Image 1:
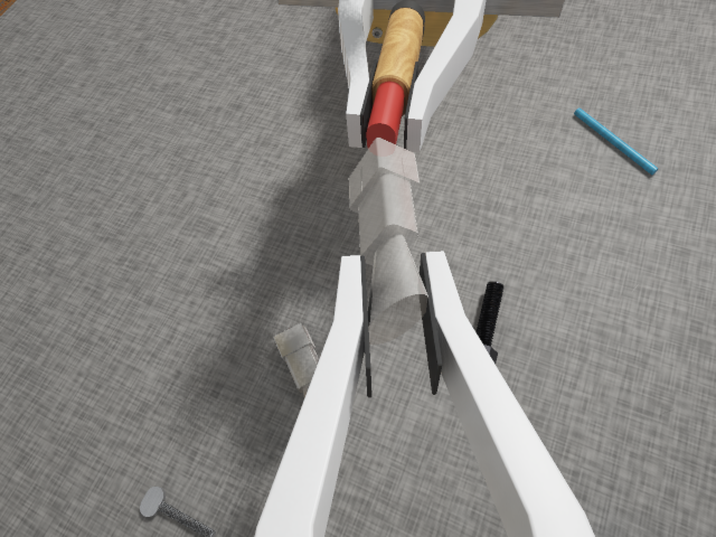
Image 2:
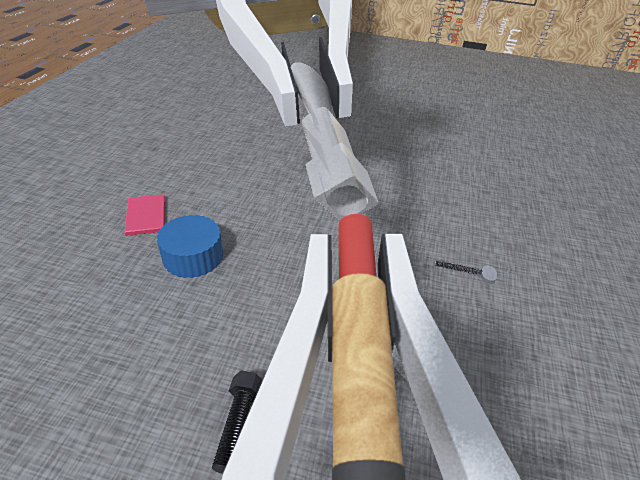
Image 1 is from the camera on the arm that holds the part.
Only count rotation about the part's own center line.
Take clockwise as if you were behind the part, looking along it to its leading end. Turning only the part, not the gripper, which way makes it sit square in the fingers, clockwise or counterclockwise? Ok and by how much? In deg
Counterclockwise, 30.8°

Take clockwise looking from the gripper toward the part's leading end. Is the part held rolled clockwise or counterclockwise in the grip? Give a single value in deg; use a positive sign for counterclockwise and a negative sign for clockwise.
-30.8

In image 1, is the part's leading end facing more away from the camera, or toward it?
Away

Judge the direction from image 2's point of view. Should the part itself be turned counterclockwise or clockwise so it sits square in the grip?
Clockwise
